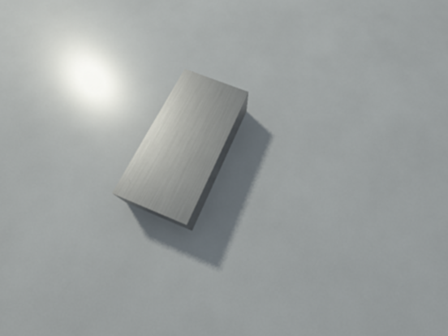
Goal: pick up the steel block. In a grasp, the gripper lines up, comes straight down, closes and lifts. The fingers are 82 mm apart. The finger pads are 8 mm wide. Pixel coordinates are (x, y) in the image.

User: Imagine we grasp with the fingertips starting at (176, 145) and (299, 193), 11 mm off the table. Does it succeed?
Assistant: No.
